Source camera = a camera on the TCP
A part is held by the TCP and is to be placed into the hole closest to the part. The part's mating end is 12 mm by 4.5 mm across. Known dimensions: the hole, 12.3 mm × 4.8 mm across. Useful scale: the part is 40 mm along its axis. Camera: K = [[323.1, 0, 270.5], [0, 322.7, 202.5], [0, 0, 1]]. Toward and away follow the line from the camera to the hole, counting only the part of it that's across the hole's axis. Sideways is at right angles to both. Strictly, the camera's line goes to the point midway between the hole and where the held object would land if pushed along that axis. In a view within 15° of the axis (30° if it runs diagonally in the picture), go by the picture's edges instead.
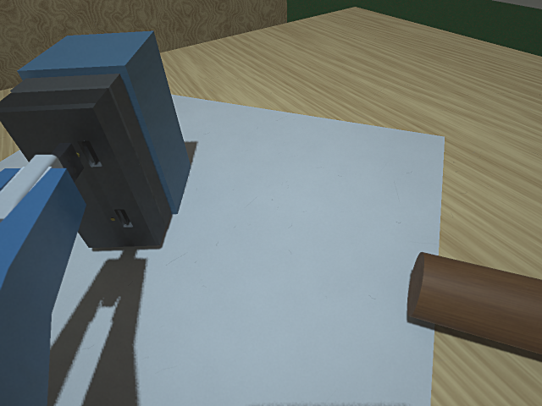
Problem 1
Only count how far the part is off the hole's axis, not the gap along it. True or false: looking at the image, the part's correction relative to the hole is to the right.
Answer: True
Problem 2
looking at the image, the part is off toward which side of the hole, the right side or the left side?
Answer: the left side
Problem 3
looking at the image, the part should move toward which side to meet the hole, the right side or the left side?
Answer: the right side
